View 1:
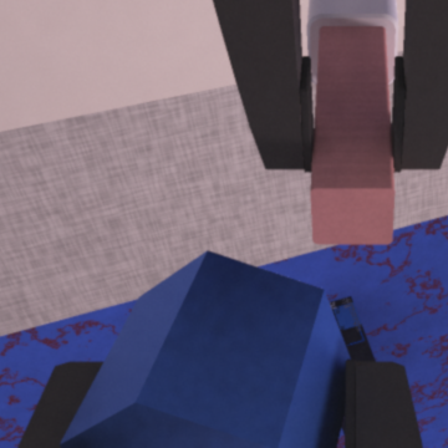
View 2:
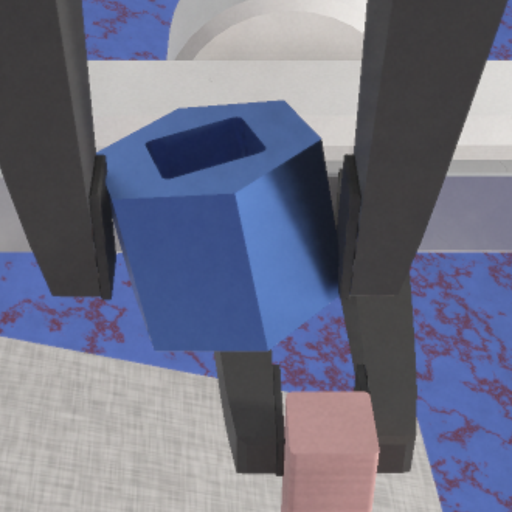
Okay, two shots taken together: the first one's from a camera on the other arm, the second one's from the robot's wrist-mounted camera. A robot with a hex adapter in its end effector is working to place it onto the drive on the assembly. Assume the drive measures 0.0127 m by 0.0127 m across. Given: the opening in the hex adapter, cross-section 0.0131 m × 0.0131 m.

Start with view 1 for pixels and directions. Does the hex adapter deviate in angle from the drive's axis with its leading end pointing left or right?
right
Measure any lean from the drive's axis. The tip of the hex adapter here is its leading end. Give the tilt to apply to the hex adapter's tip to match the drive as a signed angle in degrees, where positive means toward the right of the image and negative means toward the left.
-11°
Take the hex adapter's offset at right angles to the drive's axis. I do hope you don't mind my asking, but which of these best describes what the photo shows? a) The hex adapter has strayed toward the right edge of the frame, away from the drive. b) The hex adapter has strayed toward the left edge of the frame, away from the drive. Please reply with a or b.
b
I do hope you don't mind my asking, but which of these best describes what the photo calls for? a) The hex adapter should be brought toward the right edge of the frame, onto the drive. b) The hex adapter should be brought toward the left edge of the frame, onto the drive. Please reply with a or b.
a
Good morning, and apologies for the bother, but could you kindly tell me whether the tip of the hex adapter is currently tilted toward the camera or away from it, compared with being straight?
Away
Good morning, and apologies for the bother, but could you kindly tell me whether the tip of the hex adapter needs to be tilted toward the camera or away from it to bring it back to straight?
Toward
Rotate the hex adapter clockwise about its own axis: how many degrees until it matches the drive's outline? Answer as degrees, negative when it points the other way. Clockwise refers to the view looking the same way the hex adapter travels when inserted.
15
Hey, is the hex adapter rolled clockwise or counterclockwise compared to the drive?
counterclockwise
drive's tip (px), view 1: [352, 217]
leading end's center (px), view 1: [247, 331]
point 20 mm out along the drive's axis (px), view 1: [352, 326]
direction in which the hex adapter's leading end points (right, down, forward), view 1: [0.19, -0.58, 0.79]
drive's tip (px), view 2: [331, 421]
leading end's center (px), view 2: [236, 294]
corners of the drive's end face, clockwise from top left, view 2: [285, 392], [369, 391], [380, 453], [290, 454]
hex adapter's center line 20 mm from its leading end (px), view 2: [207, 161]
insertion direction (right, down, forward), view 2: [0.00, 0.82, 0.57]
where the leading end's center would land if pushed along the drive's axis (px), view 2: [236, 413]
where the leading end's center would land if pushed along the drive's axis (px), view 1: [261, 208]
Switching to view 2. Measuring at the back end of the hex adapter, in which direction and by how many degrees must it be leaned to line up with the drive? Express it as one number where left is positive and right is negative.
-11°
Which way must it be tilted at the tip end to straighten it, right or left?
left
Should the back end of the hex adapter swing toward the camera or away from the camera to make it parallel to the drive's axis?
toward
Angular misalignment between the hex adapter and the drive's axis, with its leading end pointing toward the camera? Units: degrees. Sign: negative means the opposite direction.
4
